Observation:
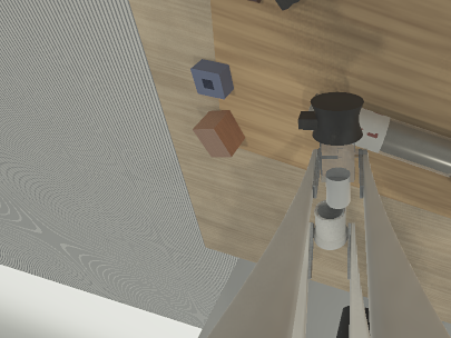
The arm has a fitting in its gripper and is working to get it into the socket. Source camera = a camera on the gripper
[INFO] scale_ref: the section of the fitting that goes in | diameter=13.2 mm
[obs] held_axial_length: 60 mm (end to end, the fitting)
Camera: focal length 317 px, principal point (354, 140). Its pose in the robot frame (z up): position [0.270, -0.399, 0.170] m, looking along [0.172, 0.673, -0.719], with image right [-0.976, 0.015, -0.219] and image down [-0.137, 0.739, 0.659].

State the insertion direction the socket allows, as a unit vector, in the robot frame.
[0.00, 0.98, 0.17]
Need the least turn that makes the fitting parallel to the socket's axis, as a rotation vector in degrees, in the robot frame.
[-5, 0, -1]
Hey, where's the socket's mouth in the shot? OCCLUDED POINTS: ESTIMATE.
(330, 209)
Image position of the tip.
(338, 201)
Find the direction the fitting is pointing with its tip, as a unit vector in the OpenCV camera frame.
[-0.02, 0.88, 0.47]
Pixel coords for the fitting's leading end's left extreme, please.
(327, 202)
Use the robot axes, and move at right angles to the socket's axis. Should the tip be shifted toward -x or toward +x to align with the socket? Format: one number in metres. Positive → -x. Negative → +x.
-0.0046
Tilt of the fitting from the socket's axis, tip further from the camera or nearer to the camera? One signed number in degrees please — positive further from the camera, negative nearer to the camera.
-4.8
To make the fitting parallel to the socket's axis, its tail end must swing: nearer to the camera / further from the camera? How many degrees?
Nearer, 4.8°
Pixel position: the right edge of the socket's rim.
(343, 208)
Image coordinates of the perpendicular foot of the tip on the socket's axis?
(330, 201)
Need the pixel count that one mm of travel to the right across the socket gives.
1.8
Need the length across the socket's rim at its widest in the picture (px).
26 px
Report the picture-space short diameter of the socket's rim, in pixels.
18 px
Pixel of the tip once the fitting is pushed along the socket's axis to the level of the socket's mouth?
(338, 209)
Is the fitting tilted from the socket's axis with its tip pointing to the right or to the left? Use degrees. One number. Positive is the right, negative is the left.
0.1
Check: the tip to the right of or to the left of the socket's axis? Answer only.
Right
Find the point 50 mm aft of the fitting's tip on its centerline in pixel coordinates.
(337, 120)
